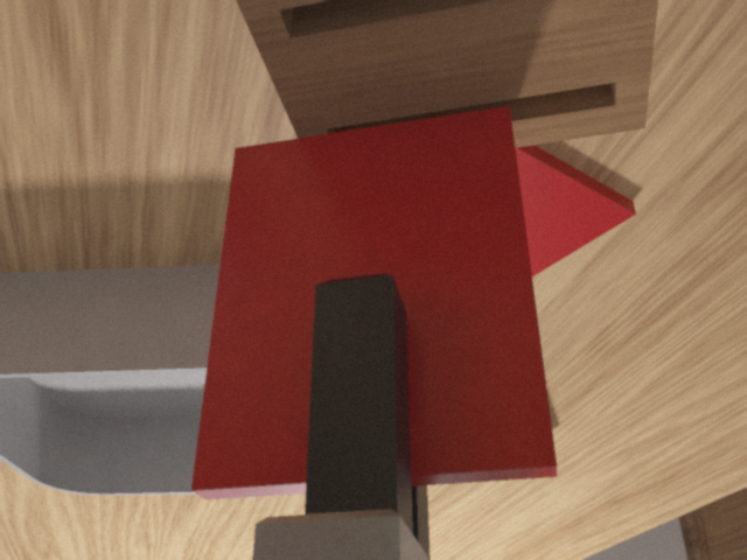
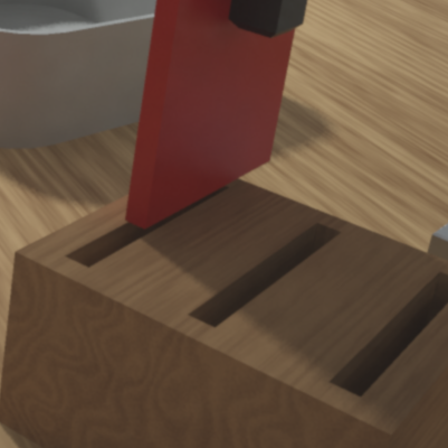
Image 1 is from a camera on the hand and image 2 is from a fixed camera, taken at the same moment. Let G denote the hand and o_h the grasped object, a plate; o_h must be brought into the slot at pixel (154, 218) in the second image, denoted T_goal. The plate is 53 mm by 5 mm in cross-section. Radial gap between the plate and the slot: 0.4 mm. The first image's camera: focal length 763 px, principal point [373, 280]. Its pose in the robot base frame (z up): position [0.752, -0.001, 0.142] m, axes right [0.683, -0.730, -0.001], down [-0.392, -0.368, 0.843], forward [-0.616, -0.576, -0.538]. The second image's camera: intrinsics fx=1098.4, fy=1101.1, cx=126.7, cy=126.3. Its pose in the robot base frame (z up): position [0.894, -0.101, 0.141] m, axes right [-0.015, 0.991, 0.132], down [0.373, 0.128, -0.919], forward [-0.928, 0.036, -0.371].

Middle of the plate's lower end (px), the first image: [370, 135]
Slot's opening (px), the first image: [468, 117]
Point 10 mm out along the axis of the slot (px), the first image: [471, 157]
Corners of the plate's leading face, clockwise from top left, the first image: [235, 147], [509, 105], [511, 124], [244, 163]
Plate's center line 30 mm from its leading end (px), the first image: [370, 267]
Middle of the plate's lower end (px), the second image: [203, 189]
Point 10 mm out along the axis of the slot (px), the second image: [161, 175]
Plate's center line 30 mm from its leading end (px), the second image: [224, 61]
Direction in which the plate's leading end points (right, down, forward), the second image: [-0.13, 0.92, 0.37]
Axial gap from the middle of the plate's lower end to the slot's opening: 1.3 mm
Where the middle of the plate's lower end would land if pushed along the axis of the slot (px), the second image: [202, 194]
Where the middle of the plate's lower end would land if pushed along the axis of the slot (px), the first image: [370, 131]

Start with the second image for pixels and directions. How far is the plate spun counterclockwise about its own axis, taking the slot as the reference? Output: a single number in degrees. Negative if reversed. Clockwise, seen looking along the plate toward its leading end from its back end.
-1

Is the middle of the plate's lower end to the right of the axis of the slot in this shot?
Yes

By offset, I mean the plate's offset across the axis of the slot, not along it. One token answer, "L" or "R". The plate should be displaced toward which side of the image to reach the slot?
L

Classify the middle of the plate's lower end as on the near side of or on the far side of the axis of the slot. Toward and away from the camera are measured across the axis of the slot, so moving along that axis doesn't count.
Far side

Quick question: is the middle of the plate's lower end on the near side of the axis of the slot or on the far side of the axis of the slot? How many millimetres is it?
Far side, 16.2 mm

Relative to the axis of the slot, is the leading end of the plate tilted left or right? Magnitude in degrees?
0 deg

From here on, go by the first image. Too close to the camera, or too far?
Too far.

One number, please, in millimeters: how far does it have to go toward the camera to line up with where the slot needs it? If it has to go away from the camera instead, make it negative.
+2.2 mm
